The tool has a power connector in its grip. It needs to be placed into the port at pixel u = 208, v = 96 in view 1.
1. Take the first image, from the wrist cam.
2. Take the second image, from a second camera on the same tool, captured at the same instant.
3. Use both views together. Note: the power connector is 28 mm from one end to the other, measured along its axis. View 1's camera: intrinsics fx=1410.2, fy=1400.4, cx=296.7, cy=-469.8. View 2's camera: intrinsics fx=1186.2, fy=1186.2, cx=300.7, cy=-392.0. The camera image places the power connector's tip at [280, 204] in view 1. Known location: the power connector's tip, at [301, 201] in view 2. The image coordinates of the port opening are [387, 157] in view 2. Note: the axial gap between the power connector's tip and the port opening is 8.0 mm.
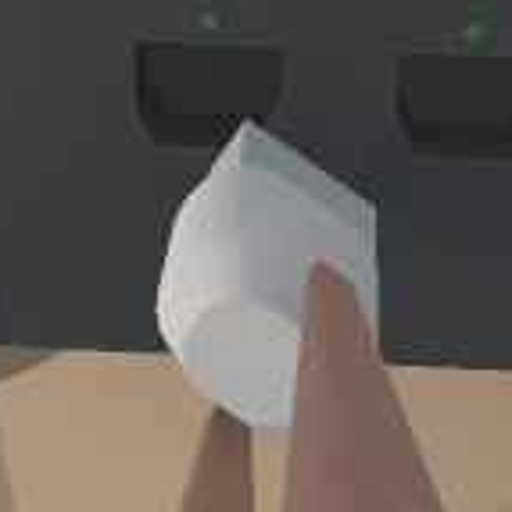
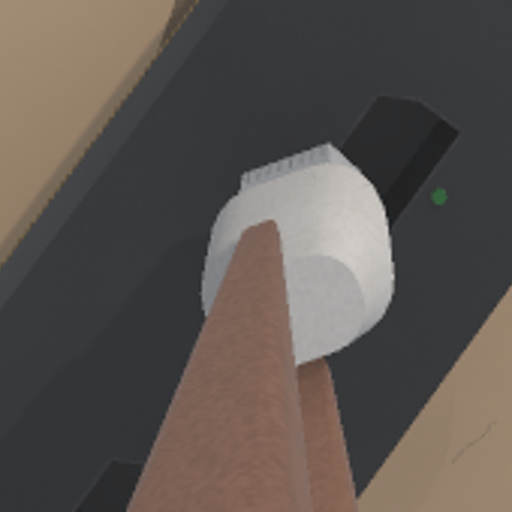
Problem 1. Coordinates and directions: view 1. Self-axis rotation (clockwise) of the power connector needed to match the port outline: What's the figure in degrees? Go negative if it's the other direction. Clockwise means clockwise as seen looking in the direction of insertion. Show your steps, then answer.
Across its leading end, its midline runs from [216, 159] to [344, 248]
Matched to the port, that would run from [203, 200] to [358, 207]
So it's rolled about 33° clockwise
Answer: -33
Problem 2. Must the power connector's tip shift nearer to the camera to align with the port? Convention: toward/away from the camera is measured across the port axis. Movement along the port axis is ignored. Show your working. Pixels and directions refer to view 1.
View 1: leading end at [280, 204], port at [208, 96]
View 2: leading end at [301, 201], port at [387, 157]
Let g be the gap along the axis, d the offset away from view 1's camera, and s the offset to the right in view 1
s ≈ 10.3 mm
In view 1 it looks 8.8 mm out along the axis: 0.39 g + 0.92 d - 0.07 s = 8.8
In view 2 it looks 2.7 mm out along the axis: 0.4 g - 0.78 d + 0.48 s = 2.7
Solving: g = 8.0 mm, d = 7.0 mm
Answer: Yes
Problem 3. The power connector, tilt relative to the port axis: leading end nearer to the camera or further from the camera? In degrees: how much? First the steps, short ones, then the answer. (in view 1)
If it were straight, the power connector would be seen about 26° from end-on
It's seen about 29° from end-on
Its back end leans 29 - 26 = 3° further from the camera, so its leading end points nearer to the camera
Answer: Nearer, 3 deg
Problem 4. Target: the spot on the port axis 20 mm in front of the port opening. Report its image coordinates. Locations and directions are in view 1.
[188, 174]
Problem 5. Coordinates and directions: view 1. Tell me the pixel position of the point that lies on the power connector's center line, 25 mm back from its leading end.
[265, 347]
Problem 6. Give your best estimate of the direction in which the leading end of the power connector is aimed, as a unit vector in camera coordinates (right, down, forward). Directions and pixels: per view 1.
[0.05, -0.06, 1.00]
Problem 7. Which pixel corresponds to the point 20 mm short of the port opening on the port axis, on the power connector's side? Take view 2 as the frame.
[403, 227]
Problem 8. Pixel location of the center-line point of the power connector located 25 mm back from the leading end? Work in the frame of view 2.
[296, 297]
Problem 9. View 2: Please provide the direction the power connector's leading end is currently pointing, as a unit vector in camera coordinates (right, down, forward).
[0.02, 0.07, 1.00]
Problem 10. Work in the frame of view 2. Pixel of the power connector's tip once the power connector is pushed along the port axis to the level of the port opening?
[300, 174]
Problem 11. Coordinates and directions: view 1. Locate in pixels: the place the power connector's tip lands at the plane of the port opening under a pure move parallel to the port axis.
[284, 171]
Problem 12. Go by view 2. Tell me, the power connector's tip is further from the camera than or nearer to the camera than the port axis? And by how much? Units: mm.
Further, 0.6 mm
